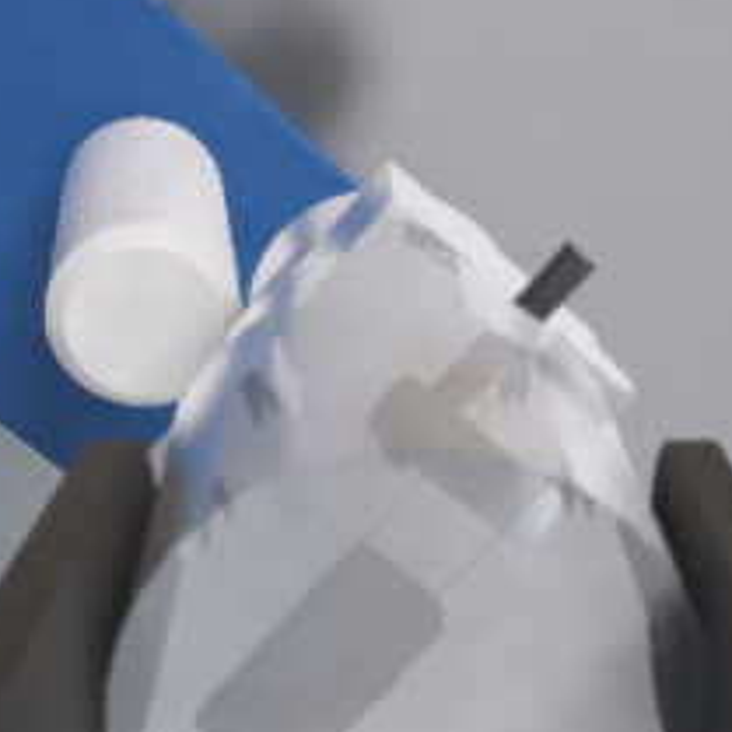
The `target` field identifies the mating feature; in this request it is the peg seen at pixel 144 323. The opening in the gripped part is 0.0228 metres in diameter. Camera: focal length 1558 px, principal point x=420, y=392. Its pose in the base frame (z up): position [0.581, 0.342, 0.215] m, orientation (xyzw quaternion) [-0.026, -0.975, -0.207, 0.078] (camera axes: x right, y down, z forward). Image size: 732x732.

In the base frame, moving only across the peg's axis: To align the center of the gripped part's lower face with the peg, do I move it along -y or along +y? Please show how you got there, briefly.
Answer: Move right ≈ -25.1 mm, along [-0.99, -0.13, 0.00]
Move to the far side ≈ -4.2 mm, along [-0.13, 0.99, 0.00]
y: -25.1 × -0.13 + -4.2 × 0.99 = -0.9 mm
Final answer: -y
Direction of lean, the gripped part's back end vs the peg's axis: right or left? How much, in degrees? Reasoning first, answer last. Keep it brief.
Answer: Leading end at x=382, y=320
50 mm back along its center line: x=397, y=521
If it were straight, that would be at x=470, y=545
The difference has a component of 68.7 px left
At about 12.58 px/mm, that's 68.7 / 12.58 = 5.5 mm
Its back end leans asin(5.5 / 50) = 6° that way, so its leading end points right
Final answer: 6 degrees left
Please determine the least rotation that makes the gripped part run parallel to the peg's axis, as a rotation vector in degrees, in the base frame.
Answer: [-3, -7, 0]
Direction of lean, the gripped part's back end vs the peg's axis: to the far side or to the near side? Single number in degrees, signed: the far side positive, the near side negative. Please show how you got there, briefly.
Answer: Leading end at x=382, y=320
50 mm back along its center line: x=397, y=521
If it were straight, that would be at x=470, y=545
The difference has a component of 36.3 px to the near side
At about 10.95 px/mm, that's 36.3 / 10.95 = 3.3 mm
Its back end leans asin(3.3 / 50) = 4° that way, so its leading end points to the far side
Final answer: -4
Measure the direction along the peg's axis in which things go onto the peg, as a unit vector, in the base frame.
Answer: [0.00, 0.00, -1.00]
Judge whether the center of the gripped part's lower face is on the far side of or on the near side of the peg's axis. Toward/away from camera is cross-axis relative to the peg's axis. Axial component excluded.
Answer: far side
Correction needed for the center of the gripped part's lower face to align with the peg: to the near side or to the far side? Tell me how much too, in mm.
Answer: 4.2 mm to the near side
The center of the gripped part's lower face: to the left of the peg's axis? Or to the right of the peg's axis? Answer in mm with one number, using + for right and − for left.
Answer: 25.1
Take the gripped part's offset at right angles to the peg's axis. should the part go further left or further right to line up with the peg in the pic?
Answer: further left
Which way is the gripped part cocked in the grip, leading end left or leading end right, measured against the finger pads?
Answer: left
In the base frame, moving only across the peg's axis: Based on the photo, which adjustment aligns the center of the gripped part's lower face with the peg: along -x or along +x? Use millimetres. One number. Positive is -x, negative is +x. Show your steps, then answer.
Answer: Move right ≈ -25.1 mm, along [-0.99, -0.13, 0.00]
Move to the far side ≈ -4.2 mm, along [-0.13, 0.99, 0.00]
x: -25.1 × -0.99 + -4.2 × -0.13 = 25.4 mm
Final answer: -25.4
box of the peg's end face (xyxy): [63, 247, 224, 395]
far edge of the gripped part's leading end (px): x=402, y=442
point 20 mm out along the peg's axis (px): x=145, y=398
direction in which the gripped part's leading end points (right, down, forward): [-0.05, -0.36, 0.93]
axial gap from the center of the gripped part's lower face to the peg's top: 1.9 mm
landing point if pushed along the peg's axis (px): x=379, y=314
